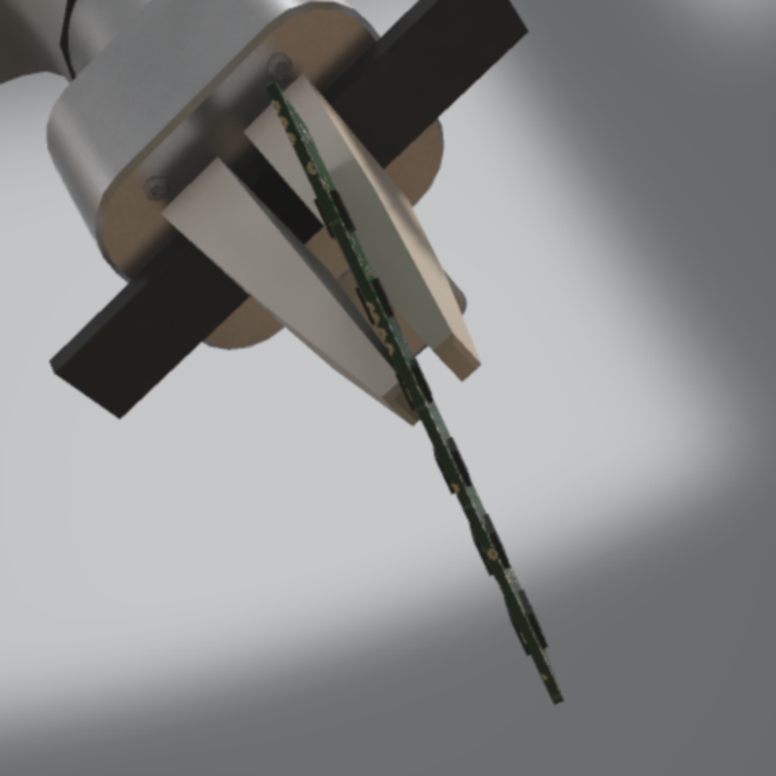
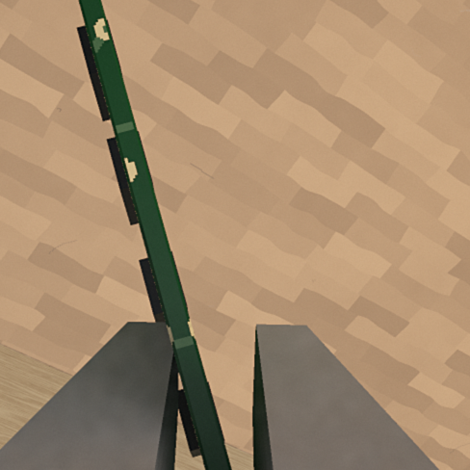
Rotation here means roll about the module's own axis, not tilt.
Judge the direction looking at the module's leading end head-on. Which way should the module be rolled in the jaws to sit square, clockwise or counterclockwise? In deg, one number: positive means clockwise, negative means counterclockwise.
-17
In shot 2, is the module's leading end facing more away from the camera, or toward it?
Away
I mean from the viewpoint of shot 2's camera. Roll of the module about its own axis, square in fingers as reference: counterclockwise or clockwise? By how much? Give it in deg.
Counterclockwise, 17 degrees
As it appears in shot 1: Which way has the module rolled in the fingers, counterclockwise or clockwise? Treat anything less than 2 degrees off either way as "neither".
Clockwise
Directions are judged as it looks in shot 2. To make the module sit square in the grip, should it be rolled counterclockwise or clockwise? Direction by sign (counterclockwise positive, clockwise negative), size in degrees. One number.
-17
